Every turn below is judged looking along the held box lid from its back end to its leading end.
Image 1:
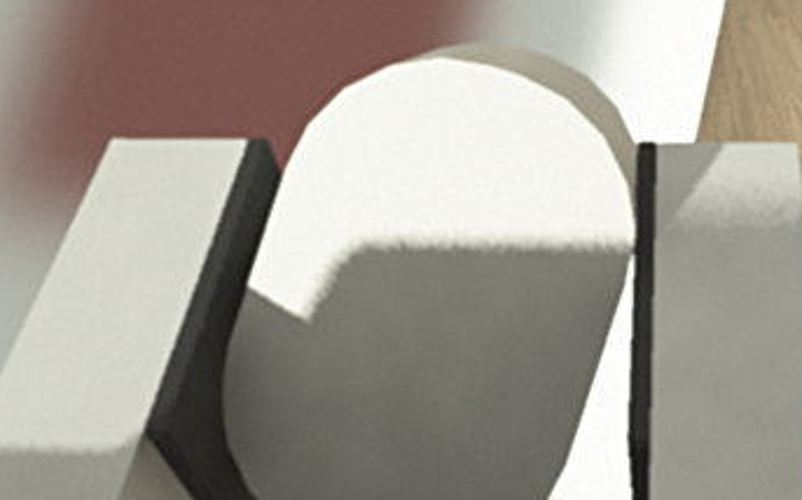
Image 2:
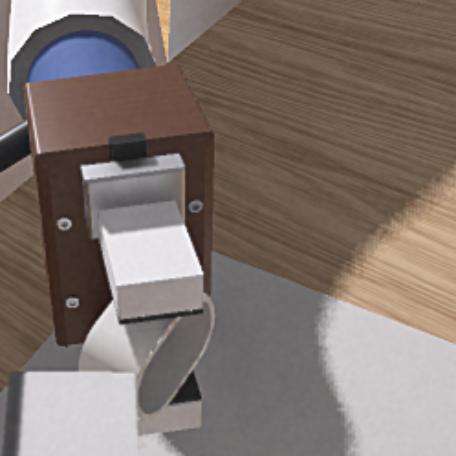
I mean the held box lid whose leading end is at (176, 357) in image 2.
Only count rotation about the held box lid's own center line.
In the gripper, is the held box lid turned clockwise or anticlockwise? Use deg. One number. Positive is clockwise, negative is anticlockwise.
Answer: 18.1
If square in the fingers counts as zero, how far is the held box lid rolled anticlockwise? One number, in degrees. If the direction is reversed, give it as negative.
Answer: -18.1
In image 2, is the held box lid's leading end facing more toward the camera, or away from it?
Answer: Toward
